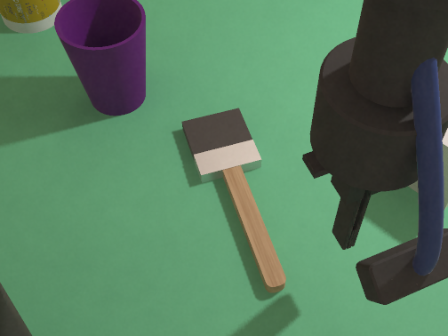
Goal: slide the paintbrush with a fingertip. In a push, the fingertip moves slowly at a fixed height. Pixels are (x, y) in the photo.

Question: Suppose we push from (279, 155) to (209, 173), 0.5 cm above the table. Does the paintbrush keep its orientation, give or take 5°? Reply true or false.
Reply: false
